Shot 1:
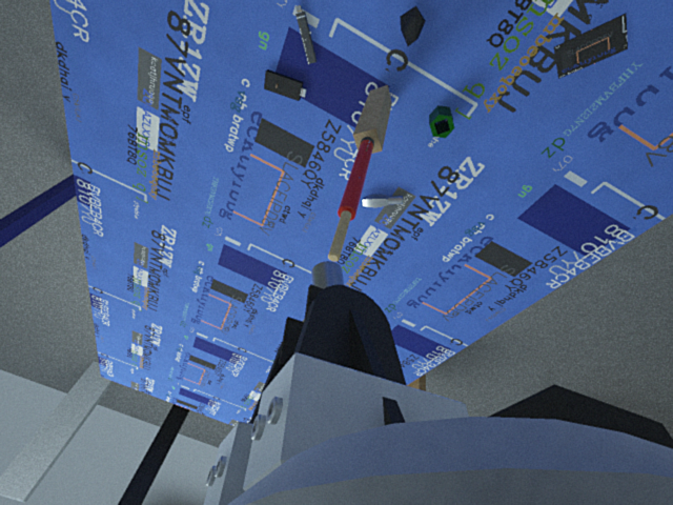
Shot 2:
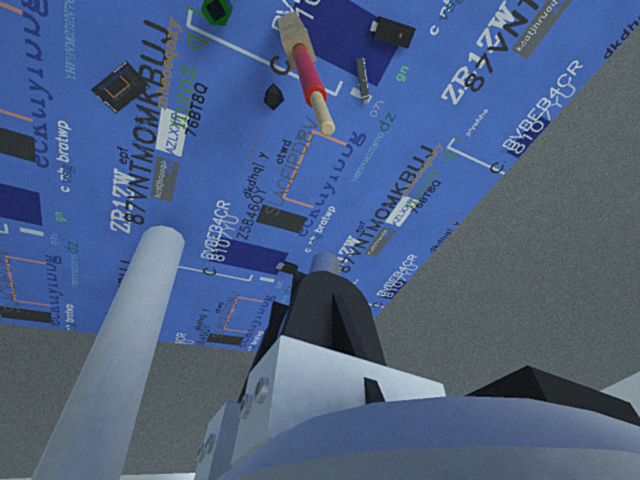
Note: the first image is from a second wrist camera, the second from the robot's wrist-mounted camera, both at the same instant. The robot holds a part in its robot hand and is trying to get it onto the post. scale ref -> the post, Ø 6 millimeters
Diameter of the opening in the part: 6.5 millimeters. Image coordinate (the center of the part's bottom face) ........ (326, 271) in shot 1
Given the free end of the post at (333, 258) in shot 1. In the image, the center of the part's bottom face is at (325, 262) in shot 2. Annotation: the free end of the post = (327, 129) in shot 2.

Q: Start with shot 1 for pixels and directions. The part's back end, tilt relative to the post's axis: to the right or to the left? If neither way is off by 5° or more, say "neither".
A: right
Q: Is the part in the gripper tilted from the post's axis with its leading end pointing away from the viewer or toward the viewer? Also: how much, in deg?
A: 0°
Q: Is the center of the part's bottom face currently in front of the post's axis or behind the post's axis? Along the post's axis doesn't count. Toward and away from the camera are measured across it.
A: in front
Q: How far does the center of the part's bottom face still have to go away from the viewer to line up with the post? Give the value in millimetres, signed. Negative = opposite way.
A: 33
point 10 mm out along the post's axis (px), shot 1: (329, 272)
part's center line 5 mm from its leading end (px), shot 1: (327, 282)
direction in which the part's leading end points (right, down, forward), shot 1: [-0.10, -0.71, 0.70]
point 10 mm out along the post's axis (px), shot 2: (331, 140)
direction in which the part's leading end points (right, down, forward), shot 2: [0.16, -0.61, 0.78]
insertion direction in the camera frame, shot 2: [-0.13, -0.66, 0.74]
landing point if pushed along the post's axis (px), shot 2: (313, 198)
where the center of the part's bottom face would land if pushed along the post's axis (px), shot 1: (347, 204)
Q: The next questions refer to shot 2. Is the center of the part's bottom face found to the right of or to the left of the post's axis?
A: left
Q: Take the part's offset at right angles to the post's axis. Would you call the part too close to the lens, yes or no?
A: No
